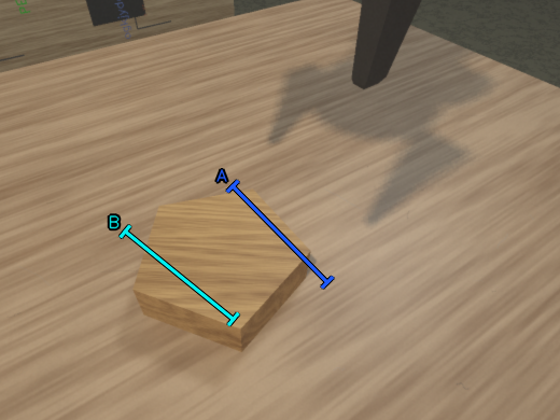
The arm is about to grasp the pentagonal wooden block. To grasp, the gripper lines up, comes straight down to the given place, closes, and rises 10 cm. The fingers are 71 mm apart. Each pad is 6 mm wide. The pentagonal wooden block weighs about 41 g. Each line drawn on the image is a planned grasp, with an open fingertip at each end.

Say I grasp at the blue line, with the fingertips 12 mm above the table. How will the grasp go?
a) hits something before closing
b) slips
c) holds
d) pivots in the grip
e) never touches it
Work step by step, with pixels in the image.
Open fingertips: (232, 186) and (327, 282)
Way in: clear.
The fingers overlap it by 8 mm from their tips.
Width at the pads: 47 mm
Once gripped, the pads press on it about 20° from head-on.
Weight: about 41 g
Center of mass: (221, 261), 30 mm horizontally from the middle of where it's gripped
The pads can hold that.
Answer: c
